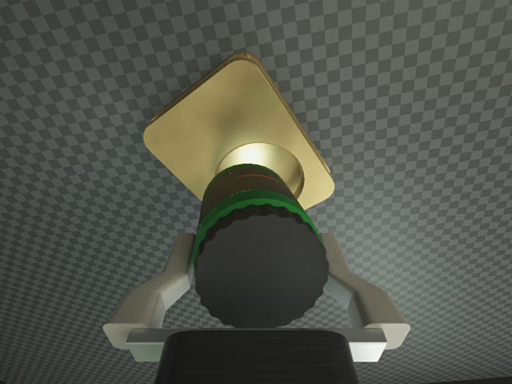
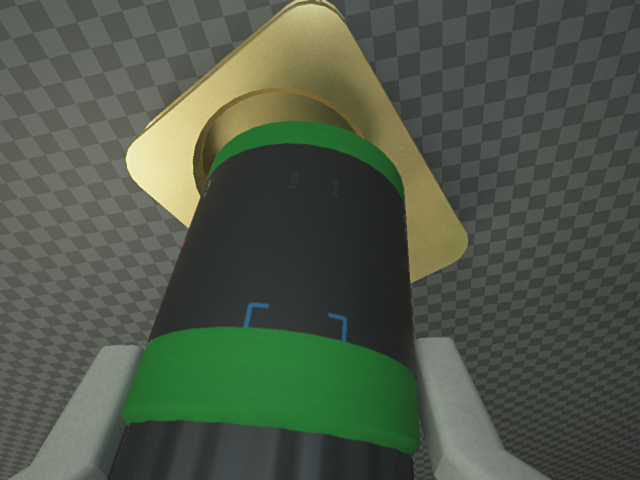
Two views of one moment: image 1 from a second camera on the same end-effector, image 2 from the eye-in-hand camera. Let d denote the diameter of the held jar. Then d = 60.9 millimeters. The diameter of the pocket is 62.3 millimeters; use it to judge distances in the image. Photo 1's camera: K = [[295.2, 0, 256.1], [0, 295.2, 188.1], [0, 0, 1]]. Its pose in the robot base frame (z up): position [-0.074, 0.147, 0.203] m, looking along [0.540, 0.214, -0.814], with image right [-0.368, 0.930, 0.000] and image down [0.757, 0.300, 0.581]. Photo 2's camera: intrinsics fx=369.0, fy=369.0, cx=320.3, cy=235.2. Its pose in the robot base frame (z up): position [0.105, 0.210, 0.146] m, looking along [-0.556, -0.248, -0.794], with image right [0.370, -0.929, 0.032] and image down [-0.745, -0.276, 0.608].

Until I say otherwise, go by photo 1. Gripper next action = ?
Swing the held jar's back end 6° left and 17° farther from the camera, pivoting on its leading end. Move the held jar 0.9 cm right and 0.5 cm closer to the camera. Then push it straight in.
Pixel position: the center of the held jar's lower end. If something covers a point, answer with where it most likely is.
[246, 205]
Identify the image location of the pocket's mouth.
[259, 182]
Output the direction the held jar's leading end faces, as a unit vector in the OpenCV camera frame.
[-0.11, -0.31, 0.94]
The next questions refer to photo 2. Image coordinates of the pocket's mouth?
[284, 179]
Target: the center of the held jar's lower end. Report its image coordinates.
[307, 195]
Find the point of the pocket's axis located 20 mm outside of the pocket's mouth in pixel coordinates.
[281, 209]
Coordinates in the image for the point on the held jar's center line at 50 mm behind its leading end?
[285, 350]
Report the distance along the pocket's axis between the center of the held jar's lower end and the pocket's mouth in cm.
2.0 cm
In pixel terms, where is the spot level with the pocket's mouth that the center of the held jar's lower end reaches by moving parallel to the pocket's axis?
[307, 166]
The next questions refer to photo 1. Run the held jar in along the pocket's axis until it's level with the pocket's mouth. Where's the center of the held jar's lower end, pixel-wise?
[247, 188]
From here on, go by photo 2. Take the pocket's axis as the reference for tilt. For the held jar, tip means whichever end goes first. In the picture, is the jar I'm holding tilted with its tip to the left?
No
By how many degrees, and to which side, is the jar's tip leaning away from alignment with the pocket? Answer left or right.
5 degrees, right
